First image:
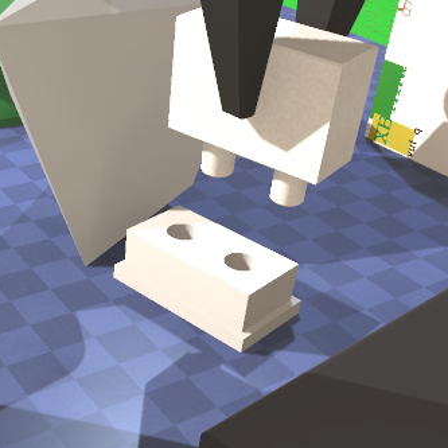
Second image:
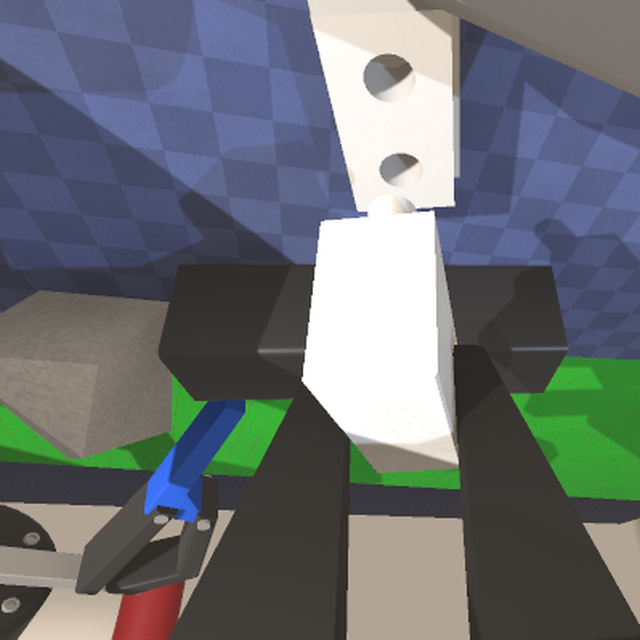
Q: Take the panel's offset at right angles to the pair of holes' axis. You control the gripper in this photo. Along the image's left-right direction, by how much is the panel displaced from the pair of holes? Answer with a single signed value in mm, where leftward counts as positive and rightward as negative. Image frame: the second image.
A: -1 mm
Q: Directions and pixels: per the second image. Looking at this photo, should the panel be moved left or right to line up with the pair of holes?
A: It should be moved left.
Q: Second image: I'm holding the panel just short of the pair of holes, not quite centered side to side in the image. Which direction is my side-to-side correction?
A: Leftward.
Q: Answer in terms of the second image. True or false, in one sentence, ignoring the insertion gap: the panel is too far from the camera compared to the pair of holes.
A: True, it is too far from the camera.
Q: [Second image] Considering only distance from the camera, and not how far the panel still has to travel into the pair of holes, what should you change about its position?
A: Move it closer to the camera
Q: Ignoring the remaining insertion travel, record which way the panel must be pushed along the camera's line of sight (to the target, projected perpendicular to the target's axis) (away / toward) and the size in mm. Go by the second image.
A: Toward, 9 mm
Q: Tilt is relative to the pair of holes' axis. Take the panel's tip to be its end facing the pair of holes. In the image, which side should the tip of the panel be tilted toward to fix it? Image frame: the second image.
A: Left
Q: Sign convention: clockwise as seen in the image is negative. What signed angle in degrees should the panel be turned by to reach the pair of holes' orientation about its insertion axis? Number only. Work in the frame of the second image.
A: -4.4
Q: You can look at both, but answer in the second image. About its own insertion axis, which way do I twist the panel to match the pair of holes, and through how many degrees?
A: Clockwise, through 4.4 degrees.
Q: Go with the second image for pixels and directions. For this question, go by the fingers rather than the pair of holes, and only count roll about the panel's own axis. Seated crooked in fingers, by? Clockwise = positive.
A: -9.5°
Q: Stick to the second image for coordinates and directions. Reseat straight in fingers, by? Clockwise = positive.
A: +9.5°
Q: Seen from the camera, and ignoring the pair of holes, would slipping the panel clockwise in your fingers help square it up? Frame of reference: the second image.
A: Yes
